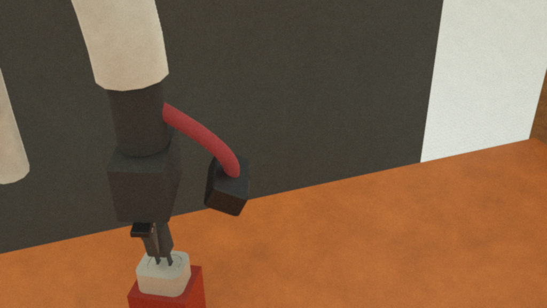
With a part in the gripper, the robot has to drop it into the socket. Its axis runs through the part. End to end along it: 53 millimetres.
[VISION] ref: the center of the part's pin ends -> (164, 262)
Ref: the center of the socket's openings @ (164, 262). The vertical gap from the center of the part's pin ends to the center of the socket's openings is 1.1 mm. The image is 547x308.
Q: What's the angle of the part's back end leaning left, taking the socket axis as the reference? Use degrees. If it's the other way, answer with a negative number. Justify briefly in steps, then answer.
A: Bottom at (164, 262)
20 mm back along its center line: (160, 248)
If it were straight, that would be at (162, 247)
The difference has a component of 2.2 px left
At about 1.06 px/mm, that's 2.2 / 1.06 = 2.1 mm
Its back end leans asin(2.1 / 20) = 6° that way, so its bottom points right
Final answer: 6
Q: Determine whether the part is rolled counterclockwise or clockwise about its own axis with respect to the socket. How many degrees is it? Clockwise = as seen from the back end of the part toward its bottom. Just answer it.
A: clockwise, 1°
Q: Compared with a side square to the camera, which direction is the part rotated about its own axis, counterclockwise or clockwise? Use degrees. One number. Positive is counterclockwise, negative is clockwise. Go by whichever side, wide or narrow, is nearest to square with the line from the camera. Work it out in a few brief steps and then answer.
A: Across its bottom, its midline runs from (158, 262) to (171, 263)
Square to the camera, that would run from (157, 265) to (171, 260)
So it's rolled about 33° clockwise
Final answer: -33
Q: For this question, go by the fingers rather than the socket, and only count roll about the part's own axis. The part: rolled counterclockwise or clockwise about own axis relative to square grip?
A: clockwise
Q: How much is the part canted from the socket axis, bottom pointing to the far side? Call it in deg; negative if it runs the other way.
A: 2
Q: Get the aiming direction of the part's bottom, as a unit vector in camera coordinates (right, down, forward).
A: [0.11, 0.83, 0.55]
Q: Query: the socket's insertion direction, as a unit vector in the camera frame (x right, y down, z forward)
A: [0.02, 0.86, 0.51]
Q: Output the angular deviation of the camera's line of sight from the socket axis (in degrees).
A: 49°
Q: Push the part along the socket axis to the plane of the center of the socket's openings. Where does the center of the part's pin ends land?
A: (164, 263)
